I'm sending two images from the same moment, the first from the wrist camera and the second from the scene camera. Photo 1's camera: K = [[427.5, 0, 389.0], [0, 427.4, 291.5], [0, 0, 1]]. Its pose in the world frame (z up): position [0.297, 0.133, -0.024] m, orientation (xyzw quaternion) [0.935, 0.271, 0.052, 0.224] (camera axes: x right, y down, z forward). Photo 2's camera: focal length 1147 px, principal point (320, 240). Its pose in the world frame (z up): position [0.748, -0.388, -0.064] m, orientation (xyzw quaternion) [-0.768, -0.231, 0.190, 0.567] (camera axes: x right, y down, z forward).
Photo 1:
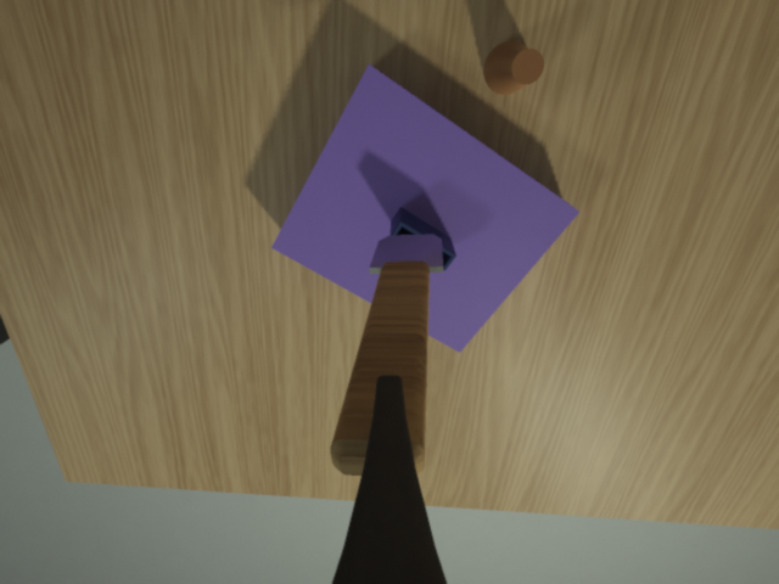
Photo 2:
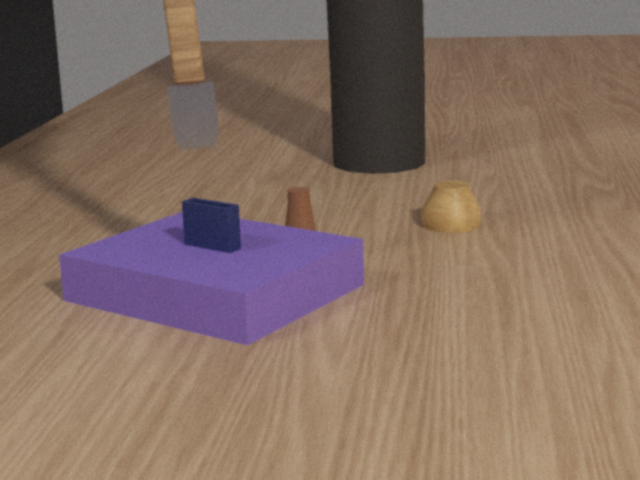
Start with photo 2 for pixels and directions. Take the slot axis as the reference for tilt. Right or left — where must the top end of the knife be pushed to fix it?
It must be pushed to the right.
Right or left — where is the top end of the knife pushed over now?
It is pushed over to the left.
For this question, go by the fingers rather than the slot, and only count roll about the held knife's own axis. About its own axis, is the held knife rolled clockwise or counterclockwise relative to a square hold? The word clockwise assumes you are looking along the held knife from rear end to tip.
Counterclockwise
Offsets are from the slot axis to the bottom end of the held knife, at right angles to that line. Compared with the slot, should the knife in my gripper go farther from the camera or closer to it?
It should go closer to the camera.
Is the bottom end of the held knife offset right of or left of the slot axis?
Left
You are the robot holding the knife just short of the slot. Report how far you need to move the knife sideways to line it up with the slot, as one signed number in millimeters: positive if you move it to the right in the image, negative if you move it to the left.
+4.6 mm
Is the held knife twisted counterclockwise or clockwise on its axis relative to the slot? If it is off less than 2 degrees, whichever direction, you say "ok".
Counterclockwise
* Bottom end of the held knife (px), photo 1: (411, 236)
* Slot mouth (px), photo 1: (423, 246)
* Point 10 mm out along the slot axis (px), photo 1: (424, 254)
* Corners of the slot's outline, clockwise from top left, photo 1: (401, 226), (450, 256), (444, 265), (395, 236)
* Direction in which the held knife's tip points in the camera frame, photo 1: [0.10, -0.45, 0.89]
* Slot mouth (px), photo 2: (210, 202)
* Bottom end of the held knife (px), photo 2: (198, 147)
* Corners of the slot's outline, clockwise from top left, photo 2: (186, 200), (193, 198), (233, 204), (227, 207)
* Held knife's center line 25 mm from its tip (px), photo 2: (192, 103)
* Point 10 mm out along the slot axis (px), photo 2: (209, 185)
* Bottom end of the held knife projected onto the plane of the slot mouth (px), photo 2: (201, 196)
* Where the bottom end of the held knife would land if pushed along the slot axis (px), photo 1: (409, 217)
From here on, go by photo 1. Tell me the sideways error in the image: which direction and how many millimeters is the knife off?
Left, 5.0 mm
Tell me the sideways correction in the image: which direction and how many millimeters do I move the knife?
Right, 5.0 mm
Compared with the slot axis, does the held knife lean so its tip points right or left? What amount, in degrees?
4 degrees right
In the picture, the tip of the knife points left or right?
right
